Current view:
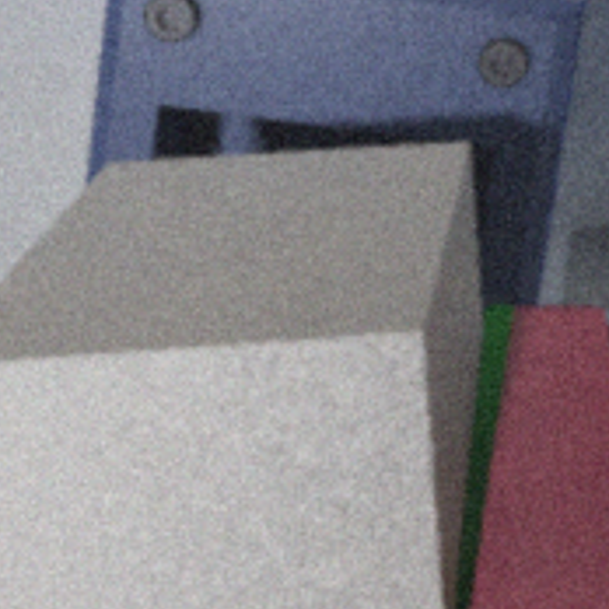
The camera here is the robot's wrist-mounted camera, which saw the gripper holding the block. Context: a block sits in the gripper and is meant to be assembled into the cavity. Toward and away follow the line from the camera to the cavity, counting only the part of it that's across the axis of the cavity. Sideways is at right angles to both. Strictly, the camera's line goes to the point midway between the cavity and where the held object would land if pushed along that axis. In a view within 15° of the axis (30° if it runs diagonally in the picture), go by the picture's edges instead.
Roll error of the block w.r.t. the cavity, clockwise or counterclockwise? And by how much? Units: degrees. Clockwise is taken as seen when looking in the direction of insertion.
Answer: counterclockwise, 12°
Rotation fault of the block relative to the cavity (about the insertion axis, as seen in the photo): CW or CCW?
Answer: CCW
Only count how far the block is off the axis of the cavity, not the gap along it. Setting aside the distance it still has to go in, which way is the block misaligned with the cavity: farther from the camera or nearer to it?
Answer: Nearer
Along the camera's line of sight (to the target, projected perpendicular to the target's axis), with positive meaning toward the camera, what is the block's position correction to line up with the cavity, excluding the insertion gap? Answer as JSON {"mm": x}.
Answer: {"mm": -2}
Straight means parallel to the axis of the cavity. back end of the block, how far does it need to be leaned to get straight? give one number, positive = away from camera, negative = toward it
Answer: -2°
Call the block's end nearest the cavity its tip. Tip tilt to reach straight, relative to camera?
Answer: 2° away from the camera.
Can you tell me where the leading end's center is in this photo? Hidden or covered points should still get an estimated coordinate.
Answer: (306, 315)
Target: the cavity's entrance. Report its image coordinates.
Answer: (308, 282)
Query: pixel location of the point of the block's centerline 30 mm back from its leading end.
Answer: (217, 527)
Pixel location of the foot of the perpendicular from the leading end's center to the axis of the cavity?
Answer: (286, 329)
